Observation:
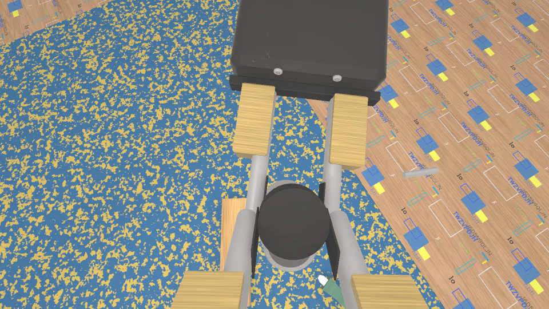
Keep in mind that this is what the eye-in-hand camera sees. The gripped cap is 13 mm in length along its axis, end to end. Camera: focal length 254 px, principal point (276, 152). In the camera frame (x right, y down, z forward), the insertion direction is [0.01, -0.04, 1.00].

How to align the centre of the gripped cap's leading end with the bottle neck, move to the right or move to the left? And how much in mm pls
Left, 2.5 mm

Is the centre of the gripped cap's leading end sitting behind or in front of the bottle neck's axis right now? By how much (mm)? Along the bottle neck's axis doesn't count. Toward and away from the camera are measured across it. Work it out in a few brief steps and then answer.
Leading end at (291, 215), bottle neck at (290, 245)
Gap along the axis ≈ 2.6 mm
Pushed straight on, it lands at (291, 214)
Its miss has a component of 31.1 px toward the viewer
Scale that way ≈ 1.94 px/mm
Offset = 31.1 / 1.94 = 16.0 mm
Final answer: In front, 16.0 mm

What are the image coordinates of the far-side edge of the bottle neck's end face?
(293, 271)

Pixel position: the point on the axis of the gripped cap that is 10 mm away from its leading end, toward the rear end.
(293, 222)

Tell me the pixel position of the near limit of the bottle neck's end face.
(287, 220)

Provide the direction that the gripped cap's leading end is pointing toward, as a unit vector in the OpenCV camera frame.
[-0.02, -0.05, 1.00]

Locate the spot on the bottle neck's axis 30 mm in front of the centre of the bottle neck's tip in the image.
(293, 277)

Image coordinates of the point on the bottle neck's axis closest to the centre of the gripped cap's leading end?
(290, 247)
